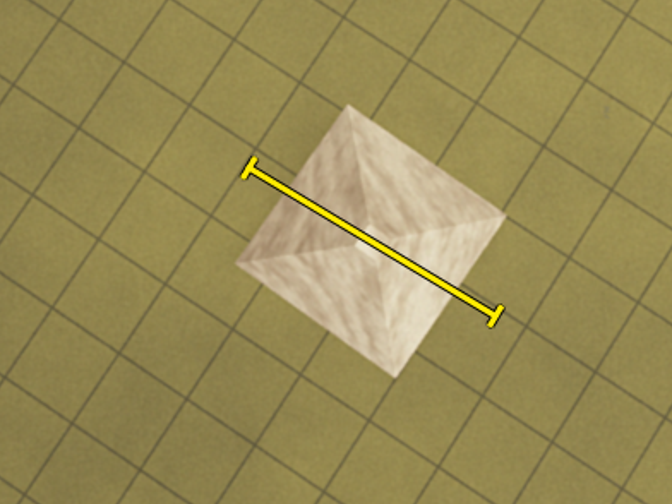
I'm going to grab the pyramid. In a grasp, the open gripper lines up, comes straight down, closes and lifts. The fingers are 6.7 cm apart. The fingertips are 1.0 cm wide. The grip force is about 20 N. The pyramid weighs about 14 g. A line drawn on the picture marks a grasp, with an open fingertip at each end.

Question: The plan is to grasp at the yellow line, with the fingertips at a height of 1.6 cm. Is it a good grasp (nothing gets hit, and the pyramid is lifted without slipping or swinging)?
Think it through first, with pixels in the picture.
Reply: Open fingertips: [249, 167] and [495, 316]
Way in: clear.
The fingers overlap it by 1.1 cm from their tips.
They meet a corner or a slope.
That's too steep for friction to hold.
Answer: No
